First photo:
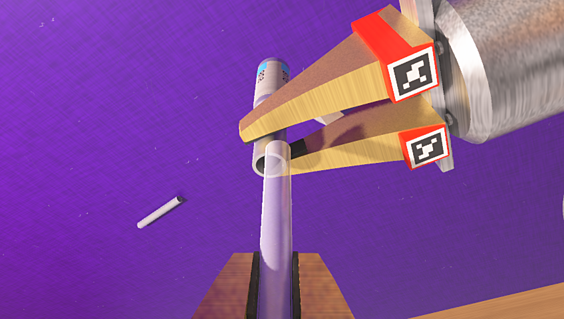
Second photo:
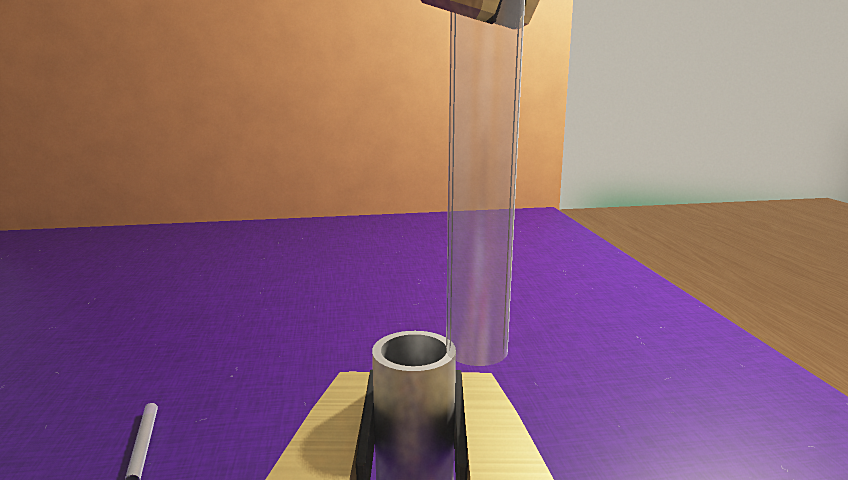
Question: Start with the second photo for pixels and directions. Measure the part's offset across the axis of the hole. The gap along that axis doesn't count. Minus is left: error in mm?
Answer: 10 mm

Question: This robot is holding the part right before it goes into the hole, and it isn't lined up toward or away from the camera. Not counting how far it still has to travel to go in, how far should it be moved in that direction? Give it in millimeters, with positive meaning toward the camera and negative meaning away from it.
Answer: -8 mm

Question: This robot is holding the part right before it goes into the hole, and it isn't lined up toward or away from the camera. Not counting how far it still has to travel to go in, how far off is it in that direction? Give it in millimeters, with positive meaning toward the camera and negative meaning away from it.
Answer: +8 mm

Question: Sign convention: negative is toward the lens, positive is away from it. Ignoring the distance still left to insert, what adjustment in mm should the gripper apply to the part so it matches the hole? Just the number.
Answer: 8
